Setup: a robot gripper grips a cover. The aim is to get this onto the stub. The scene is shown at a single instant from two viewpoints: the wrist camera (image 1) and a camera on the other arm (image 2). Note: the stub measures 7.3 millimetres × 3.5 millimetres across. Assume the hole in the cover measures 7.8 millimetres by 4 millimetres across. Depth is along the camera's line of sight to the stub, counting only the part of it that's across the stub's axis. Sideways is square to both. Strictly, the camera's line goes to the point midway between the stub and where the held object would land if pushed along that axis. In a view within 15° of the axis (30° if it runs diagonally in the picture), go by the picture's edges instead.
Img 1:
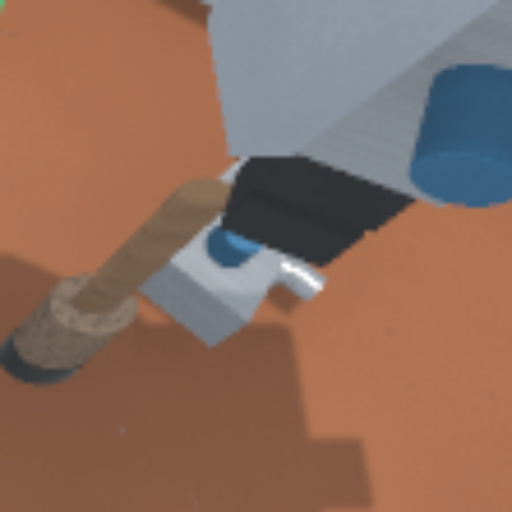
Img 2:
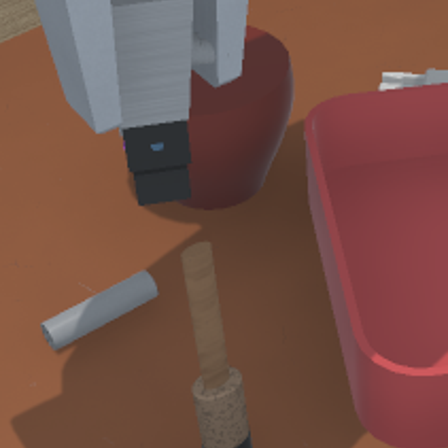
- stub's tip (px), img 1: (208, 192)
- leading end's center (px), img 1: (279, 219)
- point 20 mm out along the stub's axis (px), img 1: (284, 118)
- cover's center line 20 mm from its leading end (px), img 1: (371, 136)
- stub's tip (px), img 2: (195, 249)
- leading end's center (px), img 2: (163, 192)
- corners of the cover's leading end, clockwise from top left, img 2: (135, 184), (187, 177), (192, 199), (138, 207)
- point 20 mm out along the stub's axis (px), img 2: (184, 175)
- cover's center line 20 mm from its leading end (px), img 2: (153, 114)
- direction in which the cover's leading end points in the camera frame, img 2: [0.02, 0.83, 0.56]
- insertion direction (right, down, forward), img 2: [0.05, 0.83, 0.55]
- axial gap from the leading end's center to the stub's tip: 11.8 mm
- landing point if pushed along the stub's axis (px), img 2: (170, 234)
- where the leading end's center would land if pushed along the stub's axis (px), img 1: (234, 256)
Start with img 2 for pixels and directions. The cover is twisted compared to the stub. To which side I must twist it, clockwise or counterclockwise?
Counterclockwise
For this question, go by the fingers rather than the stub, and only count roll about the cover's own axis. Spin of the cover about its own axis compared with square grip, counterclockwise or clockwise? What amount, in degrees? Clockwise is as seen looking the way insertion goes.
24° clockwise
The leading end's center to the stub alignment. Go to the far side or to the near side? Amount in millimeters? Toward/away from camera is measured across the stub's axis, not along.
6.4 mm to the near side
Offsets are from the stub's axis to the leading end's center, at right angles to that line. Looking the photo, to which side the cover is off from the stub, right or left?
Left
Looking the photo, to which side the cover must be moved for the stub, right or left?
Right
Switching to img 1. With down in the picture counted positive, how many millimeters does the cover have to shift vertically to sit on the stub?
-7.2 mm
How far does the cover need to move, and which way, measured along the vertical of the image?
7.2 mm toward the top
